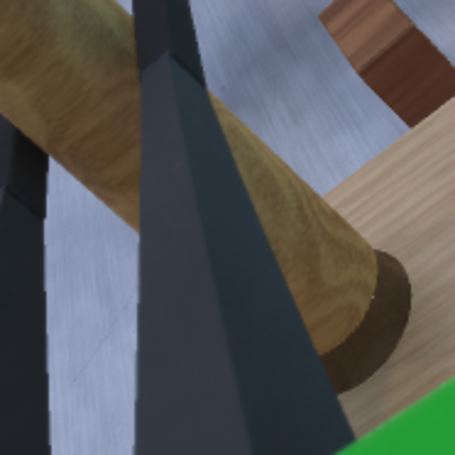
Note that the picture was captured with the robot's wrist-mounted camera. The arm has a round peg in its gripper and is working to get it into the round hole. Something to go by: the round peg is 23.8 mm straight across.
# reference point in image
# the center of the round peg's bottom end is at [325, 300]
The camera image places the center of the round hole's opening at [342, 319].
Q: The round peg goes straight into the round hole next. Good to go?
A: Yes. It's lined up and straight, so guide it straight in.
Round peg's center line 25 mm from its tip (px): [225, 209]
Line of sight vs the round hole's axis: 51°
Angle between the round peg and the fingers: 90°
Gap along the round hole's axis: 4 mm
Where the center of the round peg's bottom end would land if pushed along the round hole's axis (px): [341, 315]
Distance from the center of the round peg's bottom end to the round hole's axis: 1 mm
